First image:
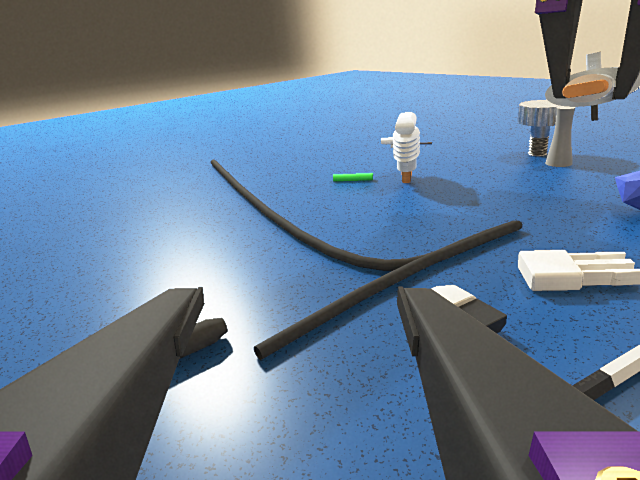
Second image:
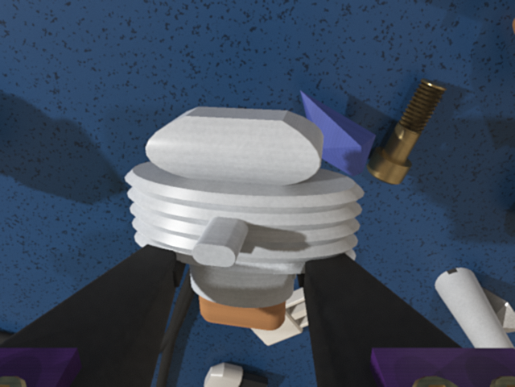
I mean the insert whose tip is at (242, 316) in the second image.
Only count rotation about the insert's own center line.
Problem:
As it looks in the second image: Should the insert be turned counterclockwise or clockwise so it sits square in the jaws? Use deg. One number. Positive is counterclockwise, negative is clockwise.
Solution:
11
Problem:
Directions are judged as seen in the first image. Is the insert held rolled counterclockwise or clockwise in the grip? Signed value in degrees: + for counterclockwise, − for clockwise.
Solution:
11
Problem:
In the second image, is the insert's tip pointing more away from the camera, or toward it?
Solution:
away
